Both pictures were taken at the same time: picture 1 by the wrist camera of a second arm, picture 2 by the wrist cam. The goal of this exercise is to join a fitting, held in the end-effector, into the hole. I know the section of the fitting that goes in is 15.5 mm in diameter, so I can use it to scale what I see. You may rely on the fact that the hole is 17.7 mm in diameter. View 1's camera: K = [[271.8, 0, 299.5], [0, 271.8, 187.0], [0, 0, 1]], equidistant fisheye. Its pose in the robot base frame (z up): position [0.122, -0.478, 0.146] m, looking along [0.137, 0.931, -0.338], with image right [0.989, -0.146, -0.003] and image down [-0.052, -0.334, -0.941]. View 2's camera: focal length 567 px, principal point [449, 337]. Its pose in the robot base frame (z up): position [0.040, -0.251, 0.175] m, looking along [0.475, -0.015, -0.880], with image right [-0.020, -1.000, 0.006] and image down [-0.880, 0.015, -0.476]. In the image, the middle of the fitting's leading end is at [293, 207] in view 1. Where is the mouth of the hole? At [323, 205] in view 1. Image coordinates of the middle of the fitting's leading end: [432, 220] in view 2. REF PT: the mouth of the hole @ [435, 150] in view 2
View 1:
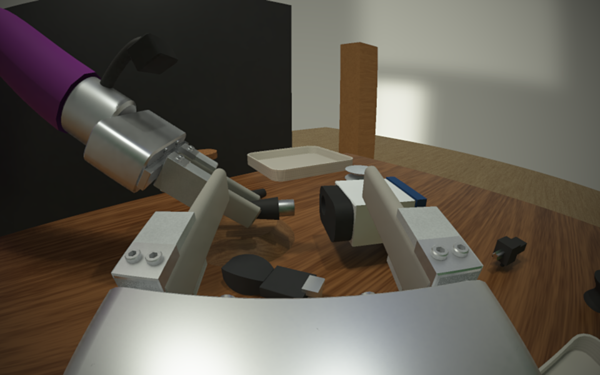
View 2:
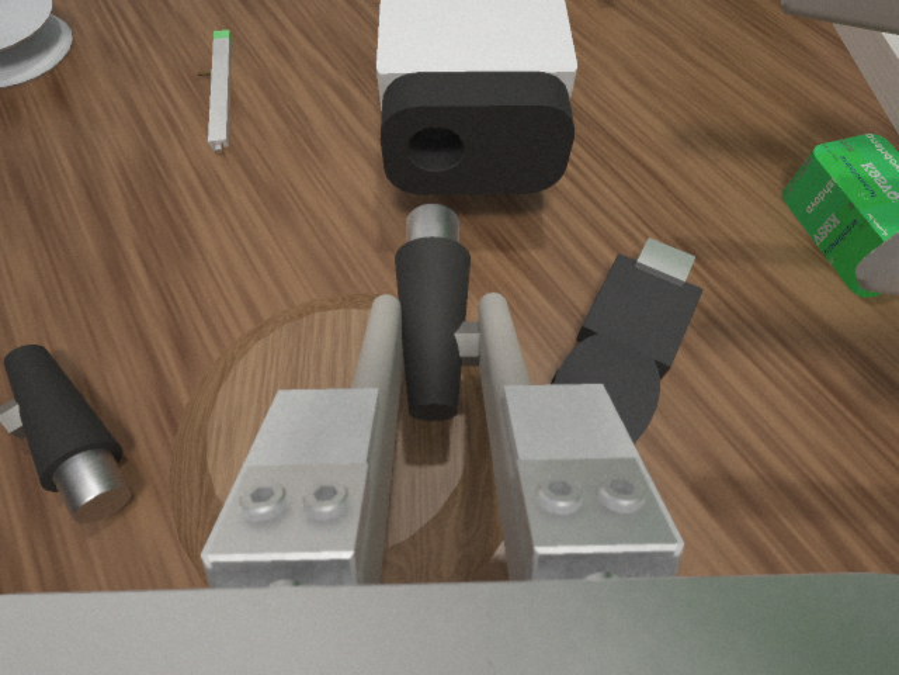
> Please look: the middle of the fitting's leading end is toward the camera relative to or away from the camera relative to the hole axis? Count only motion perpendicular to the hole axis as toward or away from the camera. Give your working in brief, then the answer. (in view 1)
View 1: tip at [293, 207], hole at [323, 205]
View 2: tip at [432, 220], hole at [435, 150]
Let g be the gap along the axis, d the offset away from view 1's camera, and s the offset downward in view 1
s ≈ 0.5 mm
In view 1 it looks 27.3 mm out along the axis: 0.98 g + 0.22 d = 27.3
In view 2 it looks -1.1 mm across the axis (right is positive): -0.91 d + 0.41 s = -1.1
Solving: g = 27.5 mm, d = 1.4 mm
Answer: away
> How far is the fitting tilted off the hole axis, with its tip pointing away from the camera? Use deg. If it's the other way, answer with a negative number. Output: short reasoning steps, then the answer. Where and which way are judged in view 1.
If it were straight, the fitting would be seen about 84° from end-on
It's seen about 84° from end-on
Its tail end leans 84 - 84 = 0°
Answer: 0
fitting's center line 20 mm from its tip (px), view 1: [272, 208]
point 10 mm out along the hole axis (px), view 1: [312, 205]
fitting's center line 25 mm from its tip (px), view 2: [432, 292]
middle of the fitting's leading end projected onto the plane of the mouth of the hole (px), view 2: [432, 152]
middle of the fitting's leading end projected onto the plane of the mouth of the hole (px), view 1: [322, 205]
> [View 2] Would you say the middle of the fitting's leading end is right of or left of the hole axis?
left
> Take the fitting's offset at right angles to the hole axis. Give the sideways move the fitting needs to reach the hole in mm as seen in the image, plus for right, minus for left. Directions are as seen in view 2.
+1.1 mm
